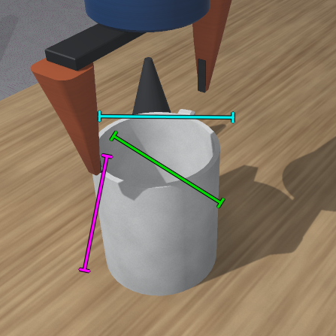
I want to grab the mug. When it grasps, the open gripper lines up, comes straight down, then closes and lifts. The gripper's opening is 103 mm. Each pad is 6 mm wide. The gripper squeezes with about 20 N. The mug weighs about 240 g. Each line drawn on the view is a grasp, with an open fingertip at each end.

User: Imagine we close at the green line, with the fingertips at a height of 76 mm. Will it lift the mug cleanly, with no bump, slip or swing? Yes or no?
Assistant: Yes
